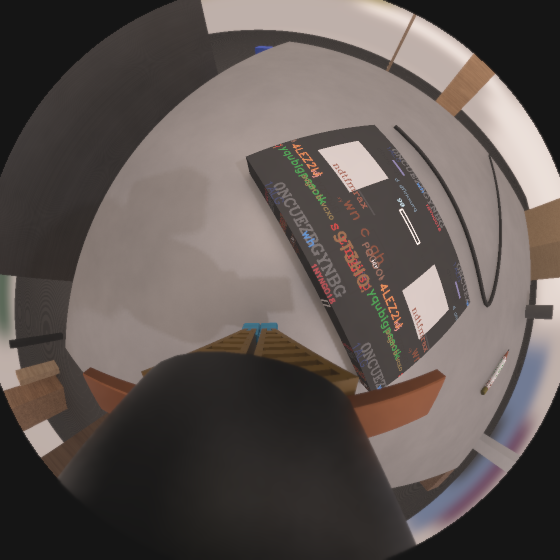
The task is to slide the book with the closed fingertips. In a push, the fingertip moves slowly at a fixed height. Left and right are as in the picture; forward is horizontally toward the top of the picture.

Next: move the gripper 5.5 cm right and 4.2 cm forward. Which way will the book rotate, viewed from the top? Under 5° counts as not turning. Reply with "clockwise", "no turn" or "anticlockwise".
no turn
